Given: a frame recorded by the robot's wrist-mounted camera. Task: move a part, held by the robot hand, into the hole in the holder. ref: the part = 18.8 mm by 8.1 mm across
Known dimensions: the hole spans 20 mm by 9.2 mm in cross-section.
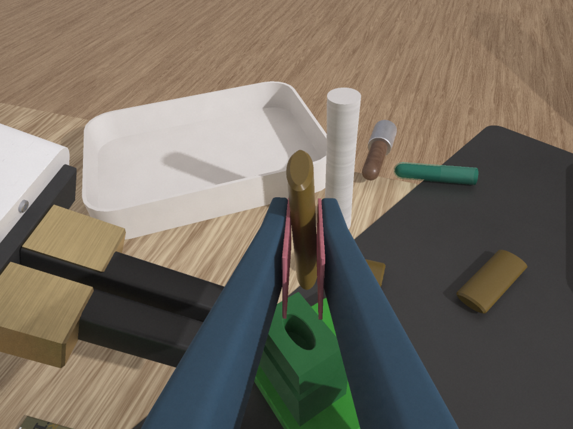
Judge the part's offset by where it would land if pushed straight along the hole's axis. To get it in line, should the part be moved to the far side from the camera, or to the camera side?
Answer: To the camera side, 2.3 mm.
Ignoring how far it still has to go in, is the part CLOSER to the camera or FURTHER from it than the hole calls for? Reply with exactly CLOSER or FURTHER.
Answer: FURTHER
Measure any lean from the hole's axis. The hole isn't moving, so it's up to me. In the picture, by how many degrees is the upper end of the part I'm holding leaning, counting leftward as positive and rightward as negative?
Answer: 2°
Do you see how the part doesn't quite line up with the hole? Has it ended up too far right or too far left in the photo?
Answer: It's ended up too far right.
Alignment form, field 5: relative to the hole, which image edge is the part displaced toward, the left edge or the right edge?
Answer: Right edge
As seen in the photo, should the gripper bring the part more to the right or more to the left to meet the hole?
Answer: It should bring it more to the left.
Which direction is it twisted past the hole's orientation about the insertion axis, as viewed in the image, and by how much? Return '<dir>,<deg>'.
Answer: clockwise,36
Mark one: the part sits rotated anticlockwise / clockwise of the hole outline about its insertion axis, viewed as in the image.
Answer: clockwise
